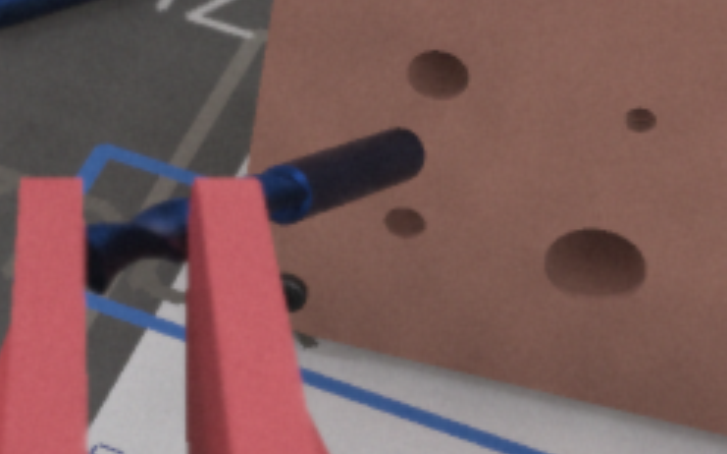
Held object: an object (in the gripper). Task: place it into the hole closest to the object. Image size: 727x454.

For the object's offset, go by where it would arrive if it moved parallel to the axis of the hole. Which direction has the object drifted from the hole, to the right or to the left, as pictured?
It has drifted to the left.

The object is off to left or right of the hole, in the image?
Left

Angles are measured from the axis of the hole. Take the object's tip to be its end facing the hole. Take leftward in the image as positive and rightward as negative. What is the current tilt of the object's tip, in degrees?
-18°

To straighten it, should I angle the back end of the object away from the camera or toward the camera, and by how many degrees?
Away from the camera, 28 degrees

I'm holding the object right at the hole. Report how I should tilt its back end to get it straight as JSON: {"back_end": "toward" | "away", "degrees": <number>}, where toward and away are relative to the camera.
{"back_end": "away", "degrees": 28}
